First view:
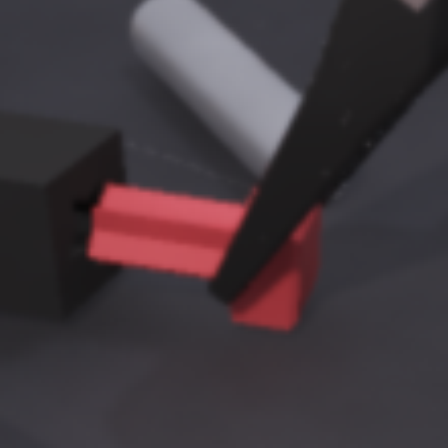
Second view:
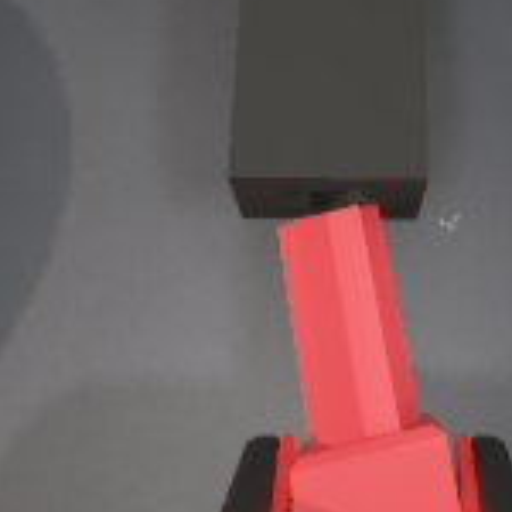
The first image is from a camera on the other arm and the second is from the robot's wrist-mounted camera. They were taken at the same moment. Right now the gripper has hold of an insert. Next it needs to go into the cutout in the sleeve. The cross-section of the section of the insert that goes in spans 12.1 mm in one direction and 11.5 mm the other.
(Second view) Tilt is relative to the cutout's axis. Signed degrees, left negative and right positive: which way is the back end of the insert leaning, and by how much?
+12°
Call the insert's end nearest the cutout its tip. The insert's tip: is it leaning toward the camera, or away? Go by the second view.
toward
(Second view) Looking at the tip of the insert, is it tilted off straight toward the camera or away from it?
Toward
